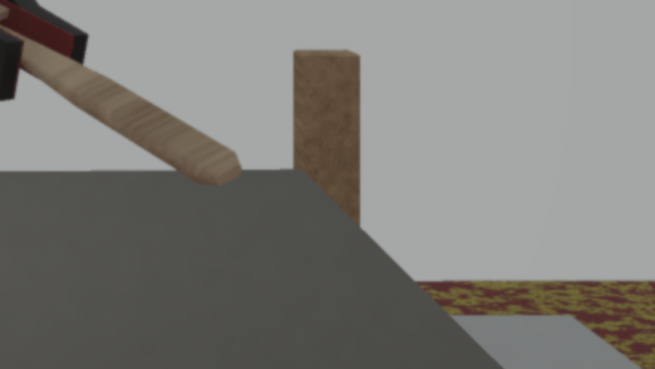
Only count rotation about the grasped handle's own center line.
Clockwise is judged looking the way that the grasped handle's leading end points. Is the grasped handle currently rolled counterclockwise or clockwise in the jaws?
clockwise
